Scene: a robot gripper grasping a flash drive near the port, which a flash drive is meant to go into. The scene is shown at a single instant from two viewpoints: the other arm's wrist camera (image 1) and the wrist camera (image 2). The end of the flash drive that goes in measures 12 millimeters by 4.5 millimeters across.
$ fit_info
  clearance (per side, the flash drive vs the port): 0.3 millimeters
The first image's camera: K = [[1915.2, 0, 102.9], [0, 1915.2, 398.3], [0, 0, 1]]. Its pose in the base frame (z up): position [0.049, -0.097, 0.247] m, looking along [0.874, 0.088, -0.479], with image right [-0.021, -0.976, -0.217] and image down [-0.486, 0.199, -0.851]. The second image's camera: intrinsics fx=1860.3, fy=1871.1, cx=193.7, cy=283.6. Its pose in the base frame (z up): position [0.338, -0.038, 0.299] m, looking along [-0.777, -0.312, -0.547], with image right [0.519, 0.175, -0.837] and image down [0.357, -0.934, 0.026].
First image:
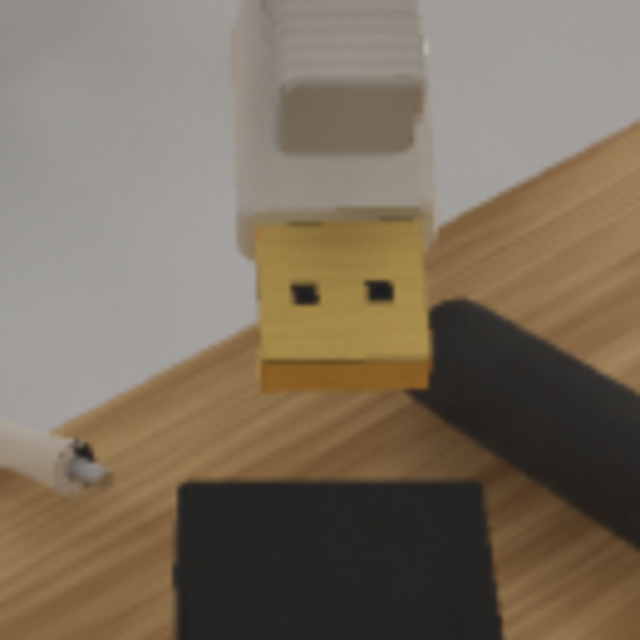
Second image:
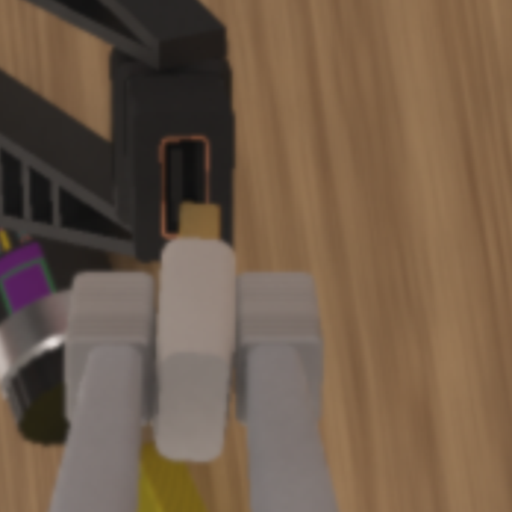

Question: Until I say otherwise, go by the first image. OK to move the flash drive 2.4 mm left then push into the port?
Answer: Not yet. Tilt the flash drive's tail end 6.6° away from the camera, pivoting on its tip. Twist it 3.8° counterclockwise, as seen from its tail end. Then make that move, and push it straight in.

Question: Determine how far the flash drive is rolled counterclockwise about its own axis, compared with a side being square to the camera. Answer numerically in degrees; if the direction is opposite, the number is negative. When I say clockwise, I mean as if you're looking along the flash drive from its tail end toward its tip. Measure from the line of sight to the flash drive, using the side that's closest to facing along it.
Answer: 4.0
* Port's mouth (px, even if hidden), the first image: [322, 530]
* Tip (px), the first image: [344, 377]
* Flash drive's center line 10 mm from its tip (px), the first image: [338, 259]
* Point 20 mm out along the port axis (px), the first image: [304, 297]
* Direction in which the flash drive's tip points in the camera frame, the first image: [-0.01, 0.88, -0.48]
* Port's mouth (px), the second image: [184, 187]
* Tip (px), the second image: [196, 249]
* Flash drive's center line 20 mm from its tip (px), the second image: [194, 331]
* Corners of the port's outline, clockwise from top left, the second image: [163, 140], [205, 138], [205, 233], [164, 235]
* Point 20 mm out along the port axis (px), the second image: [202, 257]
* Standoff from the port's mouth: 12.8 mm
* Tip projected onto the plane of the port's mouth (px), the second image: [185, 205]
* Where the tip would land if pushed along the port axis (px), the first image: [358, 531]
